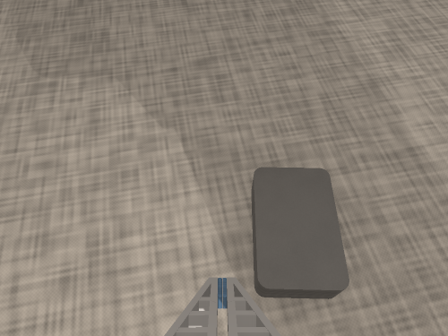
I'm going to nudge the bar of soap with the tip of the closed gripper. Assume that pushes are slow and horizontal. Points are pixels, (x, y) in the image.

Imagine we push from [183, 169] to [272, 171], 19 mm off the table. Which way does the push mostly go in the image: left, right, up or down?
right

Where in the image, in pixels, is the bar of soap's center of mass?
[293, 229]

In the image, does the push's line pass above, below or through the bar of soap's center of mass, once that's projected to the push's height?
Above it

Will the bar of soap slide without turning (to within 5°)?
No
